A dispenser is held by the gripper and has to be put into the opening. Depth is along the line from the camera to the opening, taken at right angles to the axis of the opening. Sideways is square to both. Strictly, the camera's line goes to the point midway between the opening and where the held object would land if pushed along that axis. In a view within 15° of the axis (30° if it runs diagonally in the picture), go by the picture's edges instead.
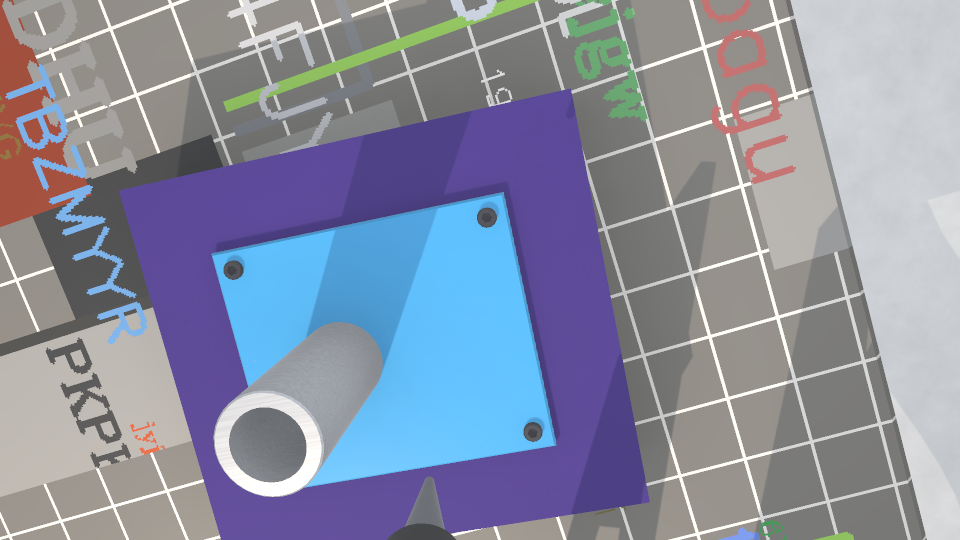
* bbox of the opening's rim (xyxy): [229, 407, 306, 482]
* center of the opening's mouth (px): (267, 445)
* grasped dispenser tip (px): (429, 481)
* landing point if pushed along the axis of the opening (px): (430, 477)
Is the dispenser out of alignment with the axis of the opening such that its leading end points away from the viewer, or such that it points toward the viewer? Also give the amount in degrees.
away, 9°
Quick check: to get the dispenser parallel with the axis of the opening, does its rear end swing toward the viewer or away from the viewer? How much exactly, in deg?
away, 9°
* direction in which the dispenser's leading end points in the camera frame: [-0.04, -0.07, 1.00]
